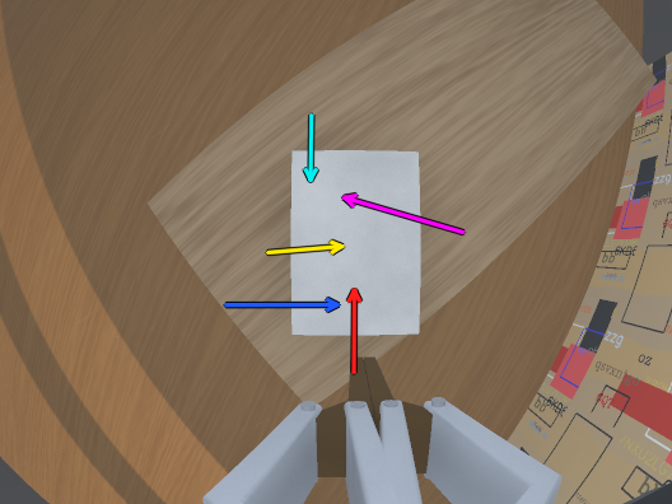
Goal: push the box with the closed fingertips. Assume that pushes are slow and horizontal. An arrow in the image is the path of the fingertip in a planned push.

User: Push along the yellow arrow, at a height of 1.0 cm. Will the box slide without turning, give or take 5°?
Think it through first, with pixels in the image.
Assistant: The push goes from (267, 252) to (342, 246).
In the image, it goes mostly right.
The center of mass is at (354, 243).
The push's line passes through the center of mass.
Pushing right, through the center of mass, slides it with almost no turn.
Answer: Yes.
